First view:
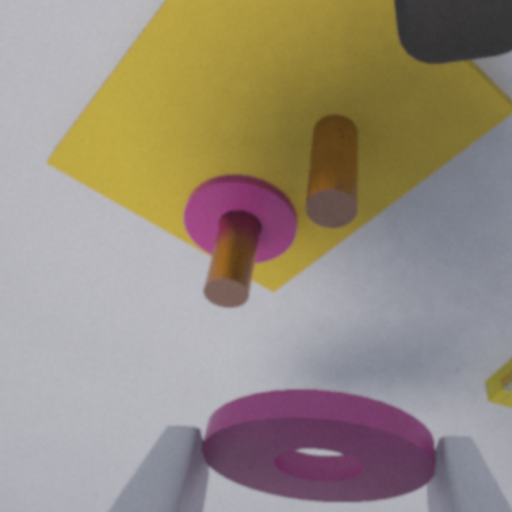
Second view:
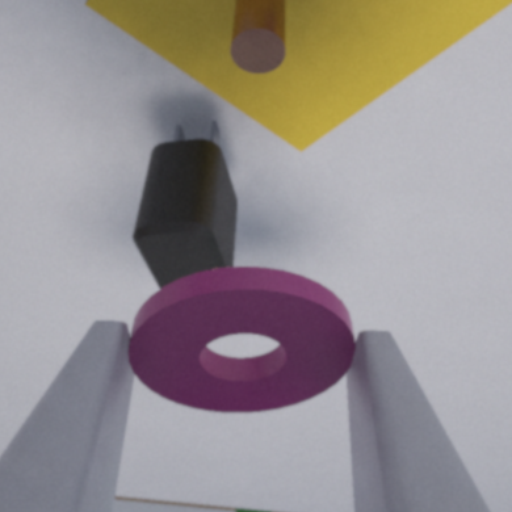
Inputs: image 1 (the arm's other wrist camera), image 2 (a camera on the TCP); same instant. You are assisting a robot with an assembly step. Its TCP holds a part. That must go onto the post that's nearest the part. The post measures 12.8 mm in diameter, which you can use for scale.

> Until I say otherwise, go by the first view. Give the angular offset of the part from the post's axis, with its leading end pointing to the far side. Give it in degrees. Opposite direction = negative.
-6
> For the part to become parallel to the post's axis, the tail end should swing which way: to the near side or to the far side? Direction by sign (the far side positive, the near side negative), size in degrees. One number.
-6
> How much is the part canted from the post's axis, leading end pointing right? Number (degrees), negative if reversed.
3
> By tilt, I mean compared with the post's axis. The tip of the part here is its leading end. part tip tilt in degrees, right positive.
3
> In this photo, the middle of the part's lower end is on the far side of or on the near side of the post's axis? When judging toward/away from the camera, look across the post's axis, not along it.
near side
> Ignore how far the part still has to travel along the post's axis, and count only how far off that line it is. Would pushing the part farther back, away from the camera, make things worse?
No
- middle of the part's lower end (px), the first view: (320, 439)
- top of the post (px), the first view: (331, 209)
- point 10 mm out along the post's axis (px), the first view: (330, 238)
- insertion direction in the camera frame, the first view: [0.01, -0.69, 0.72]
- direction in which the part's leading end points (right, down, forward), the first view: [0.06, -0.76, 0.65]
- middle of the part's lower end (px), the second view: (243, 334)
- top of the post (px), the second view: (258, 51)
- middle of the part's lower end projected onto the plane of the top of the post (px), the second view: (255, 82)
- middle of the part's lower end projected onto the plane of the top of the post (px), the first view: (333, 180)
